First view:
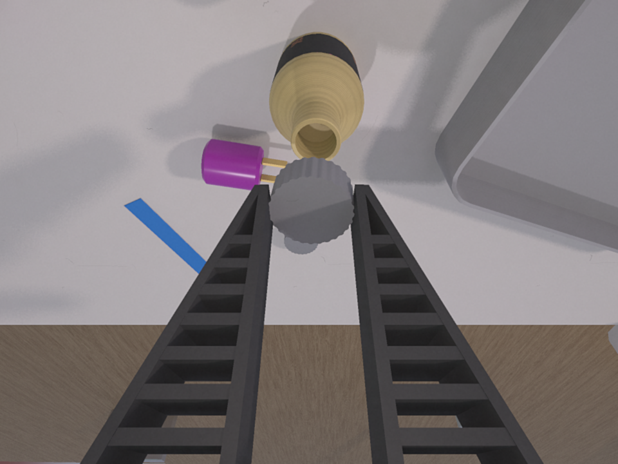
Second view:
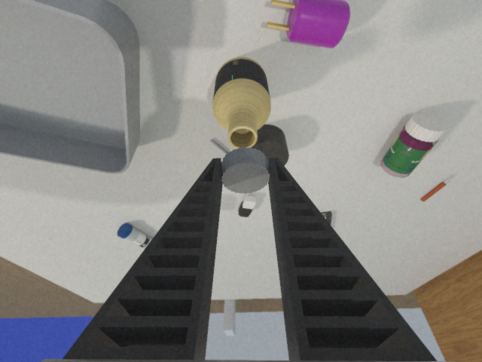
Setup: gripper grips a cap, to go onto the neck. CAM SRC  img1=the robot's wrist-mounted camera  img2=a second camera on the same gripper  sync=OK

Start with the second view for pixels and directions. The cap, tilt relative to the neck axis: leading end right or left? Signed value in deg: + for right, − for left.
-2
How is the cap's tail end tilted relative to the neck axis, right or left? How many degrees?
right, 2°
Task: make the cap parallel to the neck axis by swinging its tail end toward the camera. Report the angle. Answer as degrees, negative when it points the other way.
+2
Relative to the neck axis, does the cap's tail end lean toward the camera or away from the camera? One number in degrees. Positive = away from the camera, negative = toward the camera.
+2
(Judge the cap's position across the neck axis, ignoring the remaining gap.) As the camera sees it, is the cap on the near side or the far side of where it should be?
the near side
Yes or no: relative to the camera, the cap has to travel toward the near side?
No
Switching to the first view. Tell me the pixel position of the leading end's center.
x=312, y=192
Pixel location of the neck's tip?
x=315, y=142
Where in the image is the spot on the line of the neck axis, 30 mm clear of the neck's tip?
x=315, y=187
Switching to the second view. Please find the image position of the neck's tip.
x=242, y=138
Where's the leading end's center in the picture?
x=244, y=164
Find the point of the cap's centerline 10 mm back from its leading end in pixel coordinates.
x=245, y=177
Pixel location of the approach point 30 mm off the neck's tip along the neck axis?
x=243, y=170
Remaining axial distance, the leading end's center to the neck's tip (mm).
28.0 mm
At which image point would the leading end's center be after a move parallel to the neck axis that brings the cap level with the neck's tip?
x=243, y=134
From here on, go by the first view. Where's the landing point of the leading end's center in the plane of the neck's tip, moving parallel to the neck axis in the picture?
x=314, y=150
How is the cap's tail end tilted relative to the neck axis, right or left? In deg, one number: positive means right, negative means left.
-2
